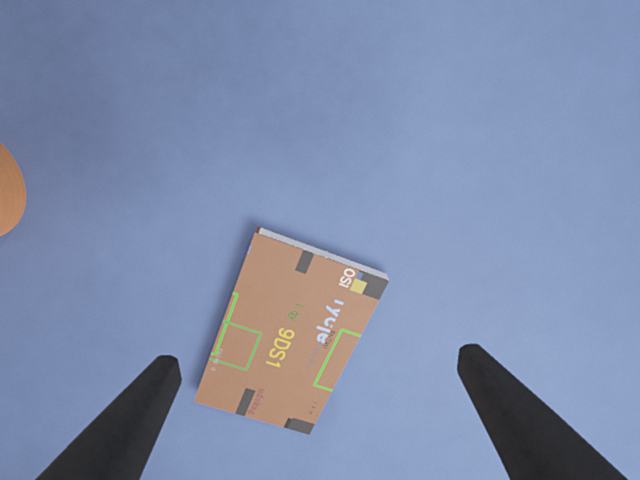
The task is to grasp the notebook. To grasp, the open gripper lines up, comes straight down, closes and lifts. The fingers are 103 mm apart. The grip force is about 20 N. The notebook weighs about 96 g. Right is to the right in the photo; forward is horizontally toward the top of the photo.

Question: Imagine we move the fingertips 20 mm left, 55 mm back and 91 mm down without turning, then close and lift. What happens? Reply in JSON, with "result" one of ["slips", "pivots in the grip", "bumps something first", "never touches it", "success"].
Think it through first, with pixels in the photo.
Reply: Open fingertips: [206, 344] and [365, 338]
Their height above the table: 5 mm
Way in: clear.
The fingers overlap it by 6 mm from their tips.
Width at the pads: 95 mm
Once gripped, the pads press on it about 25° from head-on.
Weight: about 96 g
Center of mass: [285, 339], 2 mm horizontally from the middle of where it's gripped
The pads can hold that.
Answer: {"result": "success"}

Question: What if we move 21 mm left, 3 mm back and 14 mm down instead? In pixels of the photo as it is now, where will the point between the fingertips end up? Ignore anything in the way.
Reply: [267, 348]

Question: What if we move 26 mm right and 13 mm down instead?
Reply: [382, 342]

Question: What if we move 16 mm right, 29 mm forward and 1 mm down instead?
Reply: [364, 293]

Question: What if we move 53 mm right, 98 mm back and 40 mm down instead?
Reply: [411, 457]

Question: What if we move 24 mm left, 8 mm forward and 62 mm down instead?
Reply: [270, 271]

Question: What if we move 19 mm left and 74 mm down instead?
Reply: [282, 276]

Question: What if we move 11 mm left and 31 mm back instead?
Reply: [290, 427]

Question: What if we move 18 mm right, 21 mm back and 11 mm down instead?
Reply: [362, 387]
